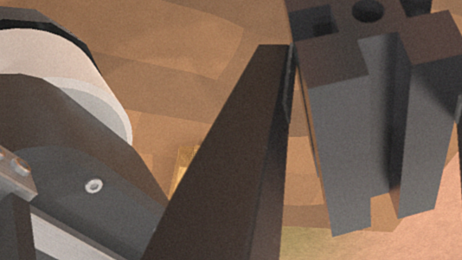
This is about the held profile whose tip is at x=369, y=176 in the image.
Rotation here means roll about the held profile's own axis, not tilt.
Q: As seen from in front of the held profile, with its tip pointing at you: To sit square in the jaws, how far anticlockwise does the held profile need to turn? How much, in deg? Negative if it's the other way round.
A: 16
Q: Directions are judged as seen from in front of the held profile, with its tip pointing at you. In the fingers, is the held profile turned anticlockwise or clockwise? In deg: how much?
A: clockwise, 16°
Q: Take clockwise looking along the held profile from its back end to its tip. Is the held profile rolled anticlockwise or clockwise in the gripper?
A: anticlockwise
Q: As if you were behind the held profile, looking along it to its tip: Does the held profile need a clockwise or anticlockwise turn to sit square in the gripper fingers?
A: clockwise
